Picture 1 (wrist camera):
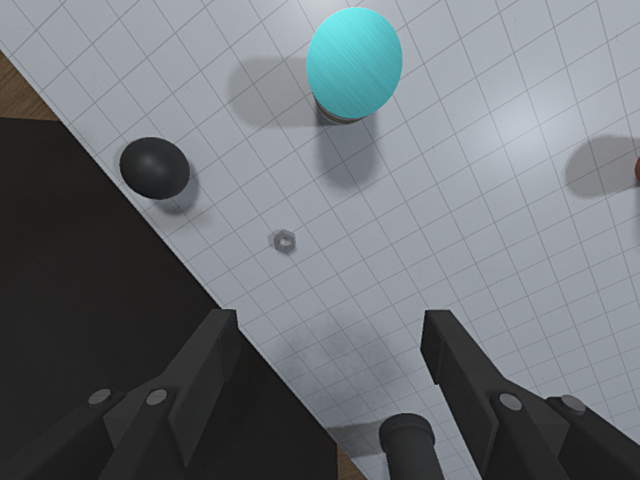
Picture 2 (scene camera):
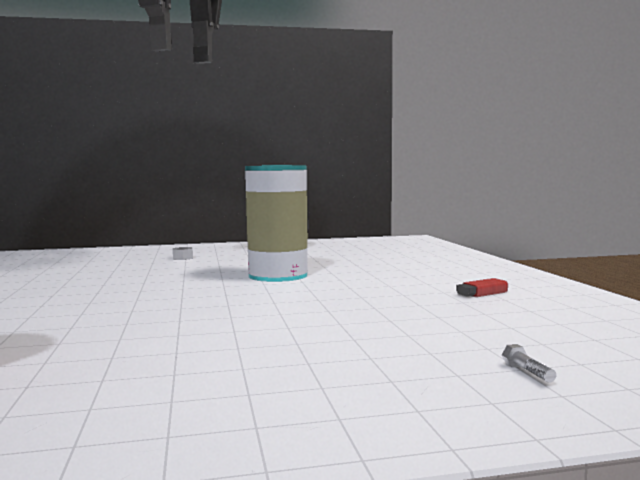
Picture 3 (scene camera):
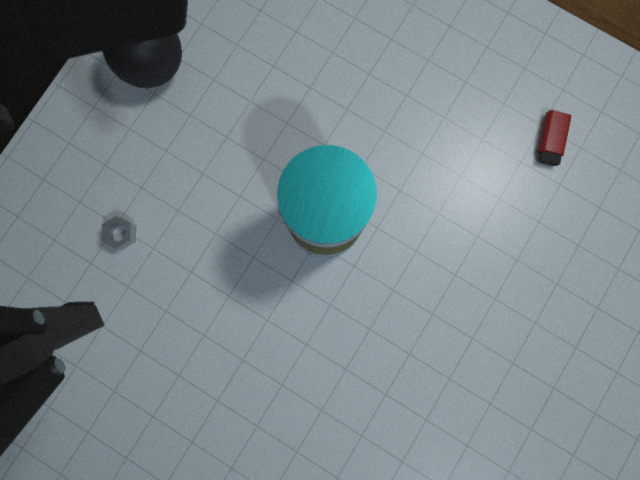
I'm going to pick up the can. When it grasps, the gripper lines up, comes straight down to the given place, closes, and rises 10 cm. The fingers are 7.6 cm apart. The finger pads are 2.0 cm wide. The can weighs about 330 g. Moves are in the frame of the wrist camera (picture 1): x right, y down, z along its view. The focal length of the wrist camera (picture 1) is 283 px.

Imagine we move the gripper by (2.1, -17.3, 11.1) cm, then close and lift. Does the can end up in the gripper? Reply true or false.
true

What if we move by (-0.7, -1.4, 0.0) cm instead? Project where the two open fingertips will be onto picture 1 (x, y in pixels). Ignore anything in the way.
(223, 297) and (405, 297)

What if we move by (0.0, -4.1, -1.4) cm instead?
(228, 232) and (435, 230)

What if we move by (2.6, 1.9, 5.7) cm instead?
(307, 330) and (431, 331)

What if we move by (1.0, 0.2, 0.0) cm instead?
(264, 334) and (447, 334)

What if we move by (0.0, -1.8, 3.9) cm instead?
(259, 274) and (396, 274)

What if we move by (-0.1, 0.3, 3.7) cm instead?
(256, 314) and (395, 314)

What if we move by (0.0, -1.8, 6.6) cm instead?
(267, 269) and (385, 269)

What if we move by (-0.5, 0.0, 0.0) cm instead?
(228, 329) and (410, 330)
